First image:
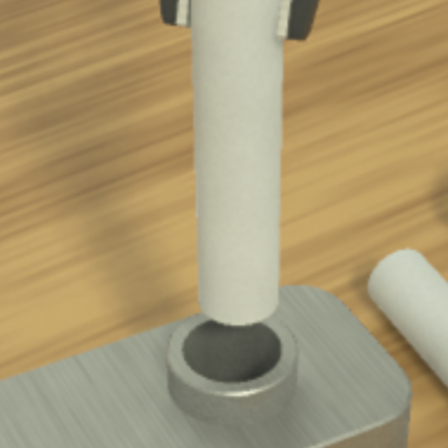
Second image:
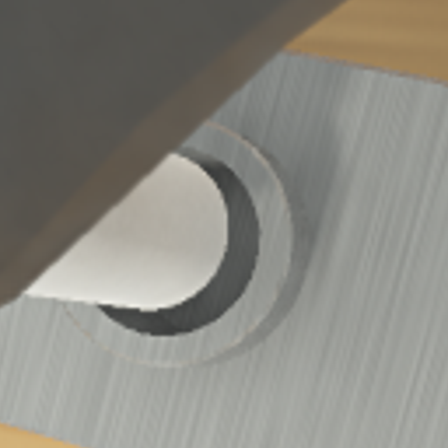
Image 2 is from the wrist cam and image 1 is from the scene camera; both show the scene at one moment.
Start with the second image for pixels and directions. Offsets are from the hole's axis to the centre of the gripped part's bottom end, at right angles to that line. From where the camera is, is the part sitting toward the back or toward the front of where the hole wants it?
front
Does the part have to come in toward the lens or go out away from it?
out
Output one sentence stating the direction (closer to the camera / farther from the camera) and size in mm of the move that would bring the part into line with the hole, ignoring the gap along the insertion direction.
Move it 2 mm farther from the camera.
